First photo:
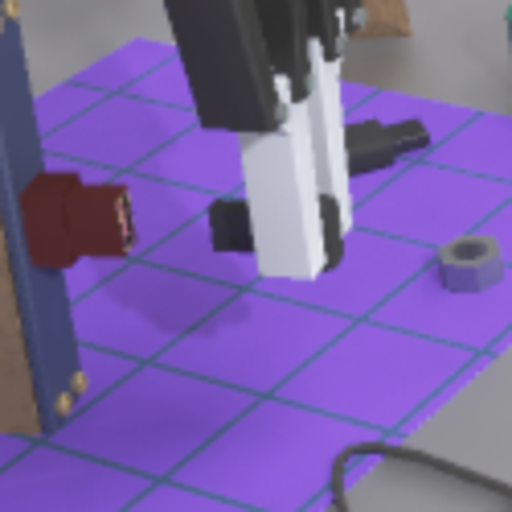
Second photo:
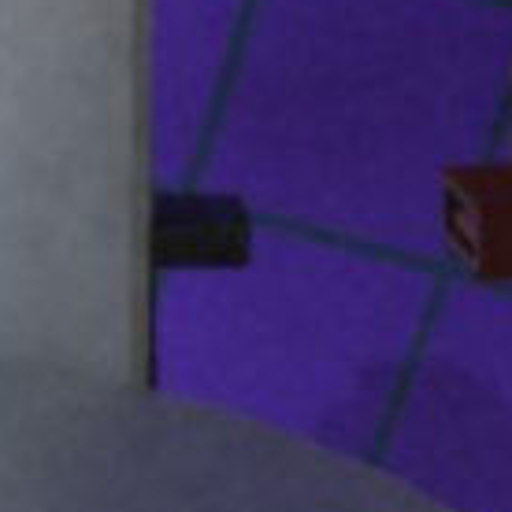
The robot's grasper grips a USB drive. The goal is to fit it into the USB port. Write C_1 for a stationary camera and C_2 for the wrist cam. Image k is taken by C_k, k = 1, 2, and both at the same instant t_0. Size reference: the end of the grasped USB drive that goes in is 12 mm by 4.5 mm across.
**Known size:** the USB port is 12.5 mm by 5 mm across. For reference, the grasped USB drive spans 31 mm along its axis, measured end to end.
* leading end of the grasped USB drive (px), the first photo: (213, 224)
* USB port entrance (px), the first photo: (126, 221)
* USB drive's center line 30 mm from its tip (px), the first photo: (331, 233)
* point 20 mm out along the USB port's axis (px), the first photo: (204, 223)
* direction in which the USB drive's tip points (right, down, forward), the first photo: [-0.98, -0.04, 0.20]
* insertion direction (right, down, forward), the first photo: [-0.99, 0.00, 0.16]
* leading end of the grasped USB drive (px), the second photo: (245, 229)
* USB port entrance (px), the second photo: (460, 222)
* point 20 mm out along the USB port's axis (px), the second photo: (269, 234)
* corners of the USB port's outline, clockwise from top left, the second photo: (445, 183), (476, 216), (475, 263), (445, 227)
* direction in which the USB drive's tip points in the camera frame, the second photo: [1.00, 0.00, 0.00]
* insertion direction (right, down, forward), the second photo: [1.00, -0.05, 0.01]
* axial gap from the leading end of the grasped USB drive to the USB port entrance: 22.5 mm
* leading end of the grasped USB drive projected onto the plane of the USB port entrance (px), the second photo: (460, 216)
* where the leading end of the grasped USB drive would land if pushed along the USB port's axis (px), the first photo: (125, 222)

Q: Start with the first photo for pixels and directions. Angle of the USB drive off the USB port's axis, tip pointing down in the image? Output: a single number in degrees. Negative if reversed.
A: -3

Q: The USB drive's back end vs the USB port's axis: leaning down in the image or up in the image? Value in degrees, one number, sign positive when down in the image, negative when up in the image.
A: 3
